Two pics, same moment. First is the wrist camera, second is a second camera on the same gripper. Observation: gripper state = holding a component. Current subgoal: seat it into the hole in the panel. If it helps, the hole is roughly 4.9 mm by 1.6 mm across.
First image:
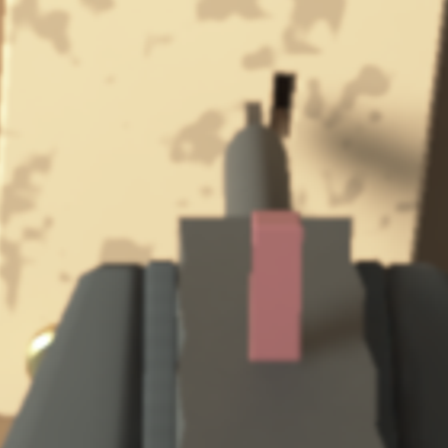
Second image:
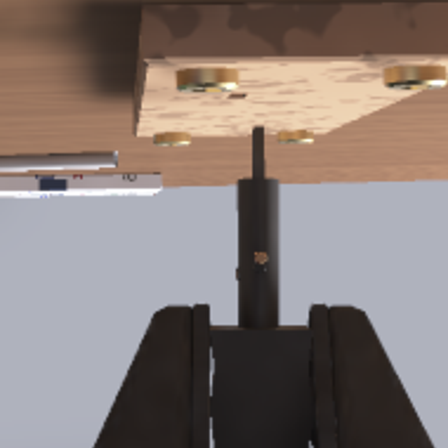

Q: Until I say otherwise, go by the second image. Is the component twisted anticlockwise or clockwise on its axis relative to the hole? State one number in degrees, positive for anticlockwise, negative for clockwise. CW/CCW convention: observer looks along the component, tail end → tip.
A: +4
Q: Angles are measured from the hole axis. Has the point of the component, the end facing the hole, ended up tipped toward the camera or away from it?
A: Away from it
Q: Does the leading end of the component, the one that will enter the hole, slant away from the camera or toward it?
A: away
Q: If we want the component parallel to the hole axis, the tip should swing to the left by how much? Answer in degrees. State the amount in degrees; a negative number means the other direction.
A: +1
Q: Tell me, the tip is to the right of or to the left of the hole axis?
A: Right
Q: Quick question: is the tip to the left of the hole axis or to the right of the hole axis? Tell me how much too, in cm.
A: Right, 0.20 cm
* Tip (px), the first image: (253, 129)
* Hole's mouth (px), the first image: (283, 106)
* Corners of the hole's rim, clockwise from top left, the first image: (274, 71), (298, 73), (291, 140), (267, 138)
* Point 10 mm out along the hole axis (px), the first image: (286, 174)
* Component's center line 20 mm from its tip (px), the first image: (264, 296)
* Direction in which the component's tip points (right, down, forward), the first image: [0.00, -0.36, 0.93]
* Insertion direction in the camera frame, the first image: [0.02, -0.32, 0.95]
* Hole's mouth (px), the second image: (237, 96)
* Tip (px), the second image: (258, 128)
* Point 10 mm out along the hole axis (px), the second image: (239, 194)
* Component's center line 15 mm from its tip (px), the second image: (258, 277)
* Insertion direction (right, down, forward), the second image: [-0.02, -0.99, 0.11]
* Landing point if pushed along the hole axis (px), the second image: (257, 95)
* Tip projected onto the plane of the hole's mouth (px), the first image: (252, 107)
